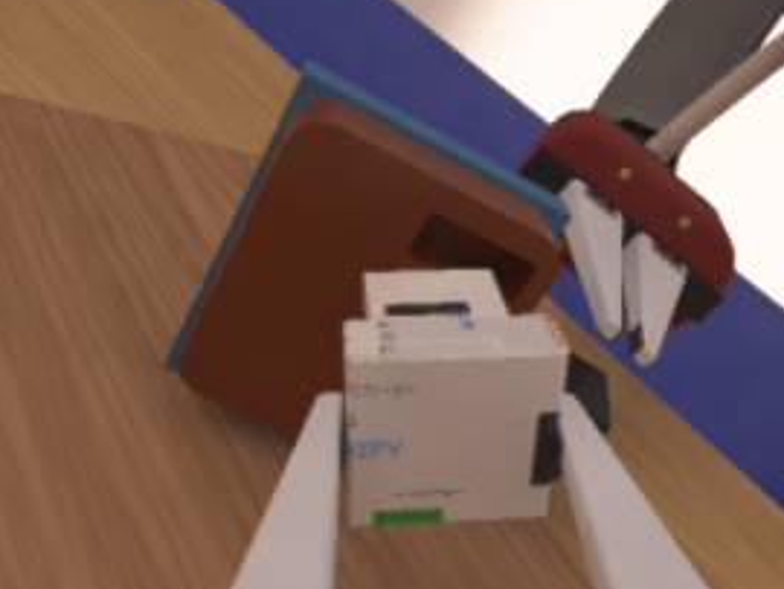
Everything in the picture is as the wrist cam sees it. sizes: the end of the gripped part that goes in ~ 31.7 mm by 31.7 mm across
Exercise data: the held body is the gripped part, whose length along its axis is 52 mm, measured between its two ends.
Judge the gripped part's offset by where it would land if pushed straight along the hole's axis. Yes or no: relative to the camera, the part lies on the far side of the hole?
No
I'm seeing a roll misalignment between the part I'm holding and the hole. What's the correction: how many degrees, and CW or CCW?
28° CW
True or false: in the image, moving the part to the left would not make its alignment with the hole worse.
False
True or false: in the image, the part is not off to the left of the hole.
False
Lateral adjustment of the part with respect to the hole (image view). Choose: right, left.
Right
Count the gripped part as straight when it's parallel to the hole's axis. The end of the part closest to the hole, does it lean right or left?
It leans left.
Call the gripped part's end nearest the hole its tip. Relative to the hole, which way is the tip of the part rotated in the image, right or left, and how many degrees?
Left, 4 degrees
